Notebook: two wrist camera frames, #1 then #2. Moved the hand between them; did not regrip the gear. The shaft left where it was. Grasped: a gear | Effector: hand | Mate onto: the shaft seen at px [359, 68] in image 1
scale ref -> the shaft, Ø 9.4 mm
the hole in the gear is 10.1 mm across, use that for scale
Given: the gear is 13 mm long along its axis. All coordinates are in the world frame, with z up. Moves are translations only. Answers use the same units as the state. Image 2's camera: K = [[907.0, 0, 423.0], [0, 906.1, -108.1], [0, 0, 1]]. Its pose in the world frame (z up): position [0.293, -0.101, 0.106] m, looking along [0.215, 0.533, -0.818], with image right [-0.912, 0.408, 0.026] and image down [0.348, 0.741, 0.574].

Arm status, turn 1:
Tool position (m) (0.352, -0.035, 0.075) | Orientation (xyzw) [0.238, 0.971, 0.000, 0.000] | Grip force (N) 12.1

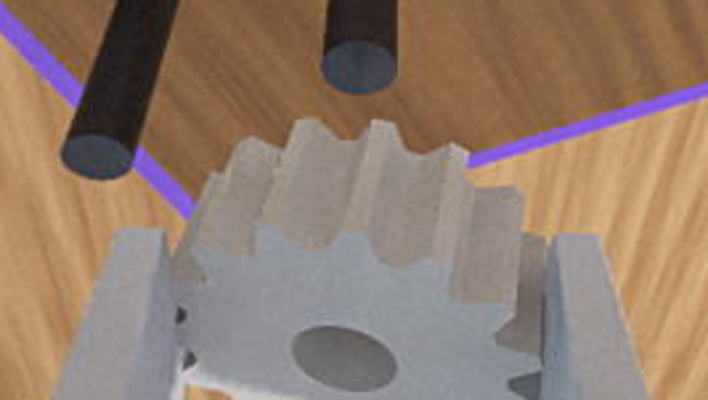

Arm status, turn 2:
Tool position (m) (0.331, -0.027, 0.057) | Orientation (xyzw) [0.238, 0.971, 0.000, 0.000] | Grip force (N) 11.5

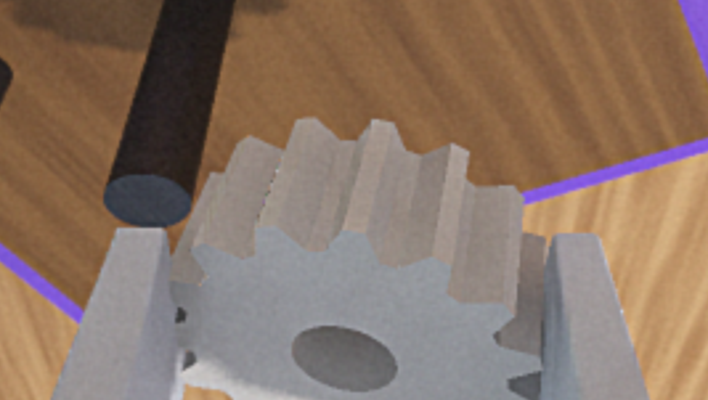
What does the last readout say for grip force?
11.5 N
